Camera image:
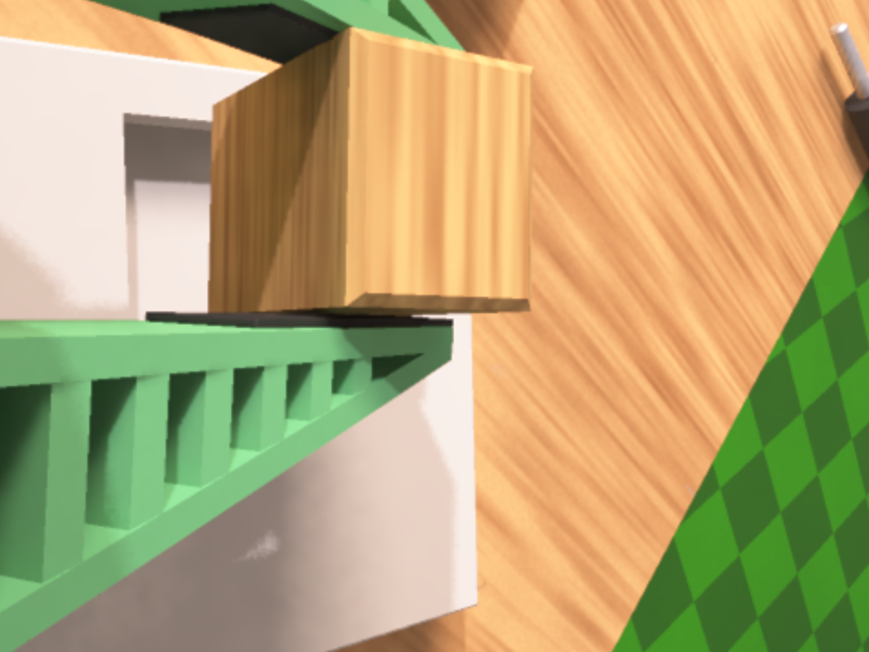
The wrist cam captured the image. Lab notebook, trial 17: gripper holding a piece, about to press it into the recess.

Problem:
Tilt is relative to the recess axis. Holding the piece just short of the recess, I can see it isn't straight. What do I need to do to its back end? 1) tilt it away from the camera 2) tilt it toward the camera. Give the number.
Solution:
1
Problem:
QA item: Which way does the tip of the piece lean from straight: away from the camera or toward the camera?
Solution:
The tip leans 6.0° away from the camera.
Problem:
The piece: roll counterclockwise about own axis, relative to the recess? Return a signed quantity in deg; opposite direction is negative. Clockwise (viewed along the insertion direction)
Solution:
-3.7
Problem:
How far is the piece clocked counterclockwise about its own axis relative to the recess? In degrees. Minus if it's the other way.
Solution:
-3.7
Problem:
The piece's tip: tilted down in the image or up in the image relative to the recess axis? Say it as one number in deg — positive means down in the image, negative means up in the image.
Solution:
2.9
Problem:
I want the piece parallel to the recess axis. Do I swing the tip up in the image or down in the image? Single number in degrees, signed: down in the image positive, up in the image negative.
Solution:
-2.9
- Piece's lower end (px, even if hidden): (288, 217)
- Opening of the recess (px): (230, 240)
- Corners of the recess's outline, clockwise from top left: (122, 112), (317, 131), (323, 350), (130, 365)
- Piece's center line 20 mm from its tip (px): (377, 195)
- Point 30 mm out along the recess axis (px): (379, 228)
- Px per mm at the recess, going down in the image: 9.1
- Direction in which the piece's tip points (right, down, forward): [-0.64, 0.03, 0.77]
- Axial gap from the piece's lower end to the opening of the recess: 13.9 mm
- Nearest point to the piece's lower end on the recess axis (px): (292, 235)
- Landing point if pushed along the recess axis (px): (226, 223)
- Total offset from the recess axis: 1.9 mm
